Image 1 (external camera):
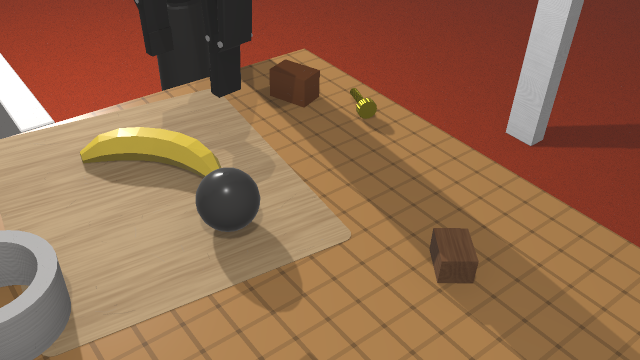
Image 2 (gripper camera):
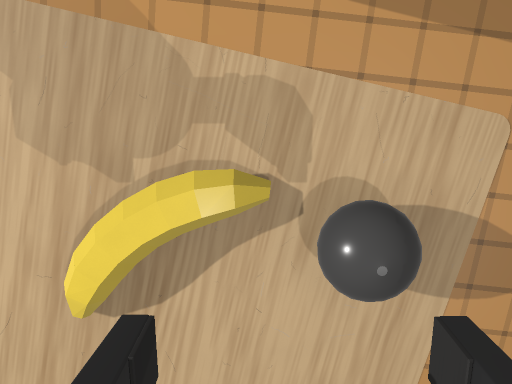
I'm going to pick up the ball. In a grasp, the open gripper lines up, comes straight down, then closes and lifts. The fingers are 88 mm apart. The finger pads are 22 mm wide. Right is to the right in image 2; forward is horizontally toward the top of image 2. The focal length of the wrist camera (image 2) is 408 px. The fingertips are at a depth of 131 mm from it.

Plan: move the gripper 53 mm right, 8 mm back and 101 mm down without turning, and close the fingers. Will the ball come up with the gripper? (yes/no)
yes

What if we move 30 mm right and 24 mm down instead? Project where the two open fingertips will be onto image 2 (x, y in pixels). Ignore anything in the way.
(251, 308) and (484, 309)

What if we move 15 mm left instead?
(109, 345) and (382, 347)
